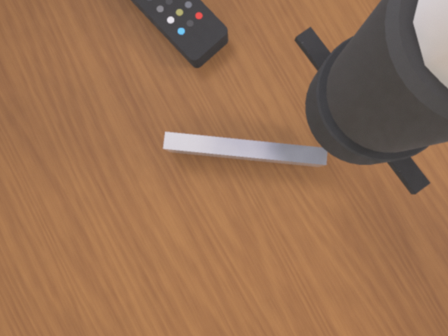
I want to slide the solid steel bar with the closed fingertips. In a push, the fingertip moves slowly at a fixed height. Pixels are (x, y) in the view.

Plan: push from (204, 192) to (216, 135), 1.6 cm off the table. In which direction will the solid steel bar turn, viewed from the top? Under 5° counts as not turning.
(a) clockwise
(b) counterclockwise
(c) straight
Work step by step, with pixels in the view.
In the view, it goes mostly up.
The center of mass is at (245, 150).
The push's line passes left of the center of mass.
Pushing up, left of the center of mass, turns it clockwise.
Answer: a
